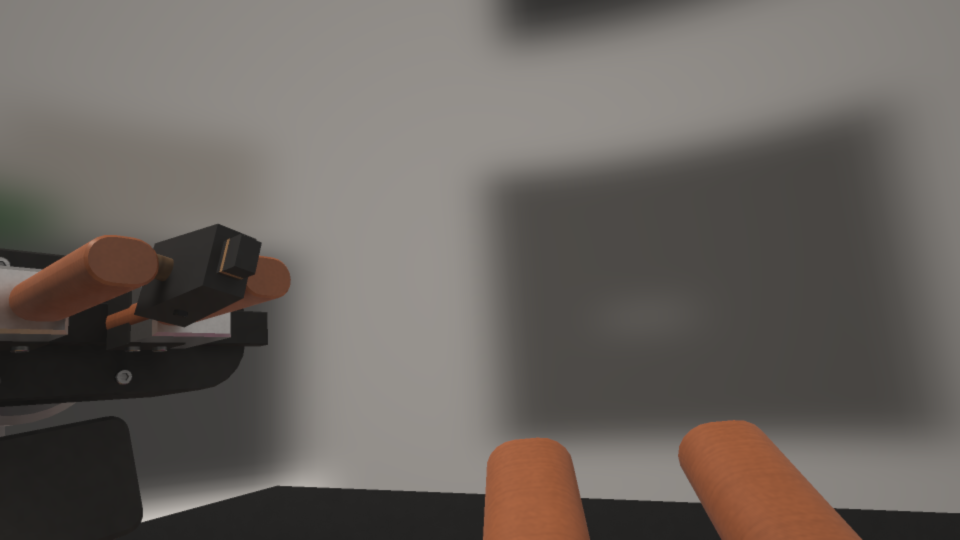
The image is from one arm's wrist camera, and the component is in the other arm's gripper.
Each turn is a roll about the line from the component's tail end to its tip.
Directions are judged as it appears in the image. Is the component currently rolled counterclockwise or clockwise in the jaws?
Clockwise

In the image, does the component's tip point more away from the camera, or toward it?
Toward

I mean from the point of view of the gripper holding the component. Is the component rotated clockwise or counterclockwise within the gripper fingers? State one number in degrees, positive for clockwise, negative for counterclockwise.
-13

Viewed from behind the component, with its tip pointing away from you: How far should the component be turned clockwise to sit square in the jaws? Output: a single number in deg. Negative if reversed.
13

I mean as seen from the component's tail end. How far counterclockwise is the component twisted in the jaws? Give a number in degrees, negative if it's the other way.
13
